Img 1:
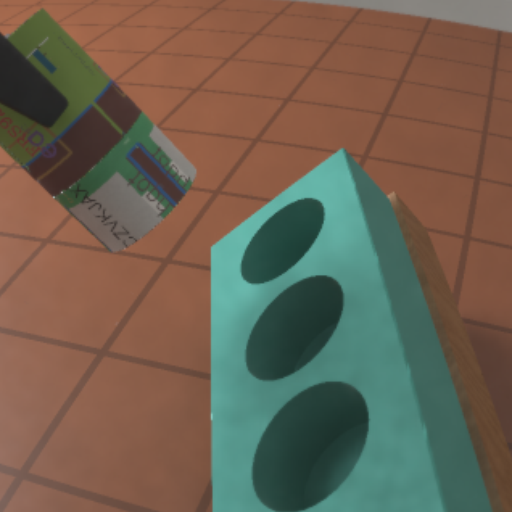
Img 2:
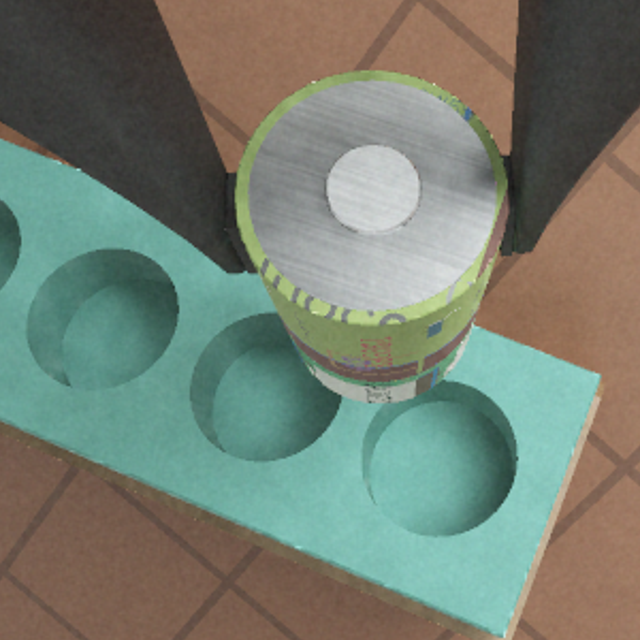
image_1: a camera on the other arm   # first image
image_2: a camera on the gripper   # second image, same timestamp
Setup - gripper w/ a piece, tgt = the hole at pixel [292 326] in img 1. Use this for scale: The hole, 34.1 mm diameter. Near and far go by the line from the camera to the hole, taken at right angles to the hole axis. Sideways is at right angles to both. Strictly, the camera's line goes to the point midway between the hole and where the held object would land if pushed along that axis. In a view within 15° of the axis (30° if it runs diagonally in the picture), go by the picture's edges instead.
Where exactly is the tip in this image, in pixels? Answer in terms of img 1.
(151, 209)

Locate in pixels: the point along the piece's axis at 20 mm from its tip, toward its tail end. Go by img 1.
(102, 158)

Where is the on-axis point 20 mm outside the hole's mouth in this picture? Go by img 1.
(242, 283)

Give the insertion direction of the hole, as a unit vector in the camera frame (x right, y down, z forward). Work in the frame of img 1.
[0.65, 0.49, 0.58]

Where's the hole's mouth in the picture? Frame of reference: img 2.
(267, 385)

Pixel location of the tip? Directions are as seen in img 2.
(381, 313)

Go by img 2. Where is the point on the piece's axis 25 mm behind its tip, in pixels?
(379, 275)

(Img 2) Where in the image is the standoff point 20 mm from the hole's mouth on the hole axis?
(247, 359)

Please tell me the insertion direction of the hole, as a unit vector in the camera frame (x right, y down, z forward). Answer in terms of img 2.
[-0.02, 0.36, 0.93]

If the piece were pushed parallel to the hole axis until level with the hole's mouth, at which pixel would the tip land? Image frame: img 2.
(397, 374)

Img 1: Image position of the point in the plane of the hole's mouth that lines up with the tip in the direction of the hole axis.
(251, 294)

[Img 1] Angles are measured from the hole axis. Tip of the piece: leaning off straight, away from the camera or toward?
Toward

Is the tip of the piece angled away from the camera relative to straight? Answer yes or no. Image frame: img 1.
no

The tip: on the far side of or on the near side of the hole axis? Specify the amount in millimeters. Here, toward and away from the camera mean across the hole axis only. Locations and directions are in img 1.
far side, 29 mm

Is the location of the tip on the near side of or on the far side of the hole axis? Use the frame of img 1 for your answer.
far side

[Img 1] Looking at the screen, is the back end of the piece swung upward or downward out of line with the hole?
upward
